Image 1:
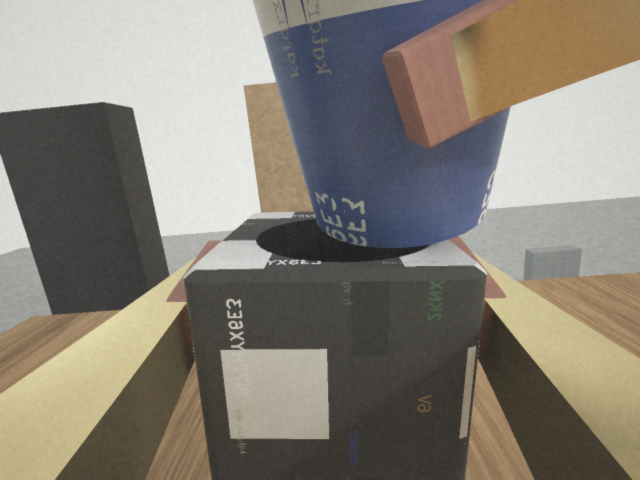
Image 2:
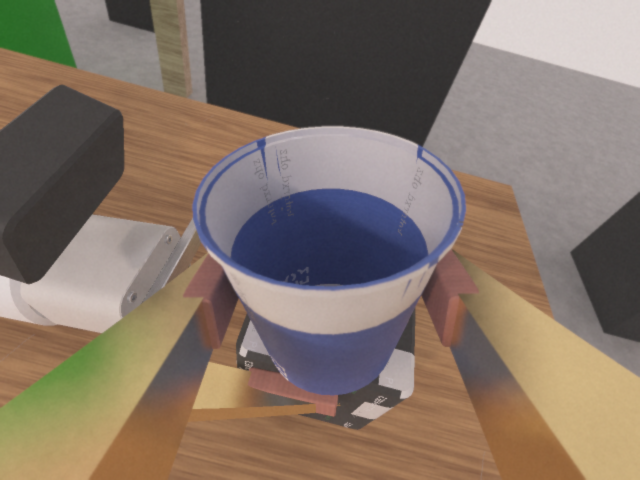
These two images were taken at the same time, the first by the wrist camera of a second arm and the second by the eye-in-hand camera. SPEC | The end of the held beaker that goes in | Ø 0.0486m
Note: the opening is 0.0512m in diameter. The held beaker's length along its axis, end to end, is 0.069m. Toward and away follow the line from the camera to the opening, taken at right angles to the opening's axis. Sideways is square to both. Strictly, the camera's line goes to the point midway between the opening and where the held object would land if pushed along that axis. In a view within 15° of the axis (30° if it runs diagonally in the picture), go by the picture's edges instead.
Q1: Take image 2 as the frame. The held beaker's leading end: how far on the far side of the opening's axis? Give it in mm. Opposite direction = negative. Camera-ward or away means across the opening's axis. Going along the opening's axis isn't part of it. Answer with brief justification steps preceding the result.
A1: Image 2: leading end at [330, 332], opening at [326, 303]
Image 1: leading end at [396, 206], opening at [343, 234]
Let g be the gap along the axis, d the offset away from image 2's camera, and s the offset to the right in image 2
s ≈ 6.1 mm
In image 2 it looks -9.7 mm out along the axis: 0.49 g + 0.87 d - 0.04 s = -9.7
In image 1 it looks 8.1 mm out along the axis: 0.97 g + 0.04 d + 0.24 s = 8.1
Solving: g = 7.5 mm, d = -15.1 mm
=> -15.1

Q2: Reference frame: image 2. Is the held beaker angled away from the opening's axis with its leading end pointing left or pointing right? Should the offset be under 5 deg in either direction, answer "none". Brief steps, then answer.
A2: Leading end at [330, 332]
50 mm back along its center line: [328, 239]
If it were straight, that would be at [365, 261]
The difference has a component of 42.9 px left
At about 3.53 px/mm, that's 42.9 / 3.53 = 12.2 mm
Its back end leans asin(12.2 / 50) = 14° that way, so its leading end points right
=> Right

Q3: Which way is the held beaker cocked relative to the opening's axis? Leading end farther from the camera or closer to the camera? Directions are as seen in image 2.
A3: Closer
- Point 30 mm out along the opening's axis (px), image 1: [342, 128]
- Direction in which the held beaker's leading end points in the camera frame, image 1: [0.14, 0.87, 0.47]
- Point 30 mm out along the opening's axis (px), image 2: [341, 265]
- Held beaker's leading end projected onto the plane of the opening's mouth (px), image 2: [326, 339]
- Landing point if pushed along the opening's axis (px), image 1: [395, 230]

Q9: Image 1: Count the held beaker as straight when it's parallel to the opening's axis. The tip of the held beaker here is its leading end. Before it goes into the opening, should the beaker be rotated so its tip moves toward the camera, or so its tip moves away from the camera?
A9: It should be rotated so its tip moves toward the camera.

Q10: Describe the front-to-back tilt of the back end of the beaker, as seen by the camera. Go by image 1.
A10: Leaning toward the camera
